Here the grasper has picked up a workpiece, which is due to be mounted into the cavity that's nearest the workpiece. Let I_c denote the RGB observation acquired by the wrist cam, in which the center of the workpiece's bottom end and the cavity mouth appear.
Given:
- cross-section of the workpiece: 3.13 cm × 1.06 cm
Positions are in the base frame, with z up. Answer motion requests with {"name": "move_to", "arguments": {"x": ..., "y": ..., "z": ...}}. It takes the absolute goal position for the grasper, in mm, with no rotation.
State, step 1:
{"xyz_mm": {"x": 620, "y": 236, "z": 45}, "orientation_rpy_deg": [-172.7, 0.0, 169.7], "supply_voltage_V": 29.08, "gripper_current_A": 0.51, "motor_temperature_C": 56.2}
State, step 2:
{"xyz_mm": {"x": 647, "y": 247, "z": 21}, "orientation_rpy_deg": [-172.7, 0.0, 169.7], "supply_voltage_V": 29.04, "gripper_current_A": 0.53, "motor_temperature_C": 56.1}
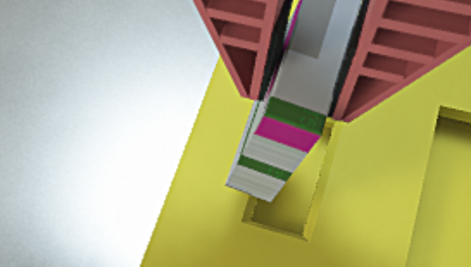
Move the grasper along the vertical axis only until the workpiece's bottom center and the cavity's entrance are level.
{"name": "move_to", "arguments": {"x": 647, "y": 247, "z": 8}}
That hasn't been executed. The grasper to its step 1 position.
{"name": "move_to", "arguments": {"x": 620, "y": 236, "z": 45}}
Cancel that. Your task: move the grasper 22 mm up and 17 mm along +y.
{"name": "move_to", "arguments": {"x": 647, "y": 264, "z": 43}}
